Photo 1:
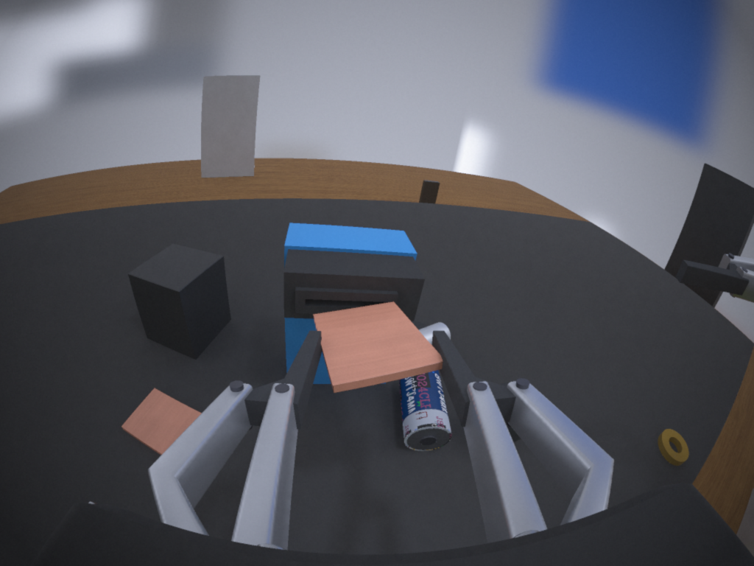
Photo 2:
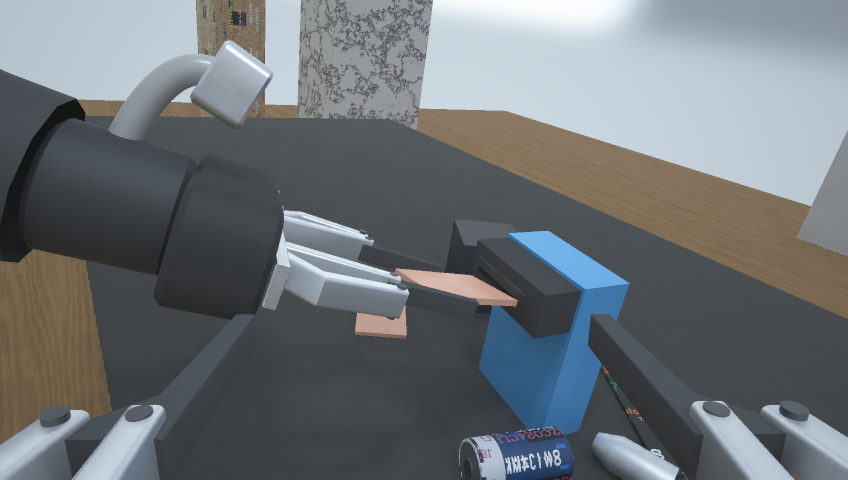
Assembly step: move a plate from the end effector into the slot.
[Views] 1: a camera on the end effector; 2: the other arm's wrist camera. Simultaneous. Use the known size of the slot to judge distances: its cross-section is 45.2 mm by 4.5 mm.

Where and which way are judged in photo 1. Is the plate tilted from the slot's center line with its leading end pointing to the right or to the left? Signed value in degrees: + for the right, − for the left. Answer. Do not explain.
-9
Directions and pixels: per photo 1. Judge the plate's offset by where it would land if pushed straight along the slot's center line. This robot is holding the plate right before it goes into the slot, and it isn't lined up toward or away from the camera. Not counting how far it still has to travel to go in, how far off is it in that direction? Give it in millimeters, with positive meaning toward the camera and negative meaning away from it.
-1.9 mm
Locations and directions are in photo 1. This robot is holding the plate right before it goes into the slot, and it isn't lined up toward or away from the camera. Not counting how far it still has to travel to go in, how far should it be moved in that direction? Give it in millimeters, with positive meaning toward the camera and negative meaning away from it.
+1.9 mm
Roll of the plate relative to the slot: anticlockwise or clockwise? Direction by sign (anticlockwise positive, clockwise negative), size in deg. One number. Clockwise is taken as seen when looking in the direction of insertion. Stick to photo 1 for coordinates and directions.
+8
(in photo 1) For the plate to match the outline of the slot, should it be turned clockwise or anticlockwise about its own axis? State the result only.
clockwise
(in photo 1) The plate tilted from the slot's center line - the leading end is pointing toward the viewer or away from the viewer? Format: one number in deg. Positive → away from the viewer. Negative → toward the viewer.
+12
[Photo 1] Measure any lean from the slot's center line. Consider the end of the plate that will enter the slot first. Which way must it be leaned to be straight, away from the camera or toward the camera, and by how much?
Toward the camera, 12°
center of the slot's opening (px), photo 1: [346, 304]
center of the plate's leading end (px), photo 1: [354, 311]
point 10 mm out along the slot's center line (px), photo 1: [347, 315]
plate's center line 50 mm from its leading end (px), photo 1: [382, 360]
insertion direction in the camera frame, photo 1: [-0.15, -0.53, 0.83]
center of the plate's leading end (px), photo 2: [492, 290]
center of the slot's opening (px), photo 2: [495, 284]
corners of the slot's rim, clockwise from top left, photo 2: [478, 265], [516, 299], [514, 305], [477, 271]
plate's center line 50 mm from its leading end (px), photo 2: [431, 285]
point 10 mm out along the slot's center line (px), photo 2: [482, 286]
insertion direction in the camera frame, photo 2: [0.90, -0.06, 0.44]
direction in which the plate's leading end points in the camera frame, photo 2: [0.79, 0.11, 0.60]
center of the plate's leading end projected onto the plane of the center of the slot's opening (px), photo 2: [499, 289]
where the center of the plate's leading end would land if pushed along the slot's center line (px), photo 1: [353, 305]
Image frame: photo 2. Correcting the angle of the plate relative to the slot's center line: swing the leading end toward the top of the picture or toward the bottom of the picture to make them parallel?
up
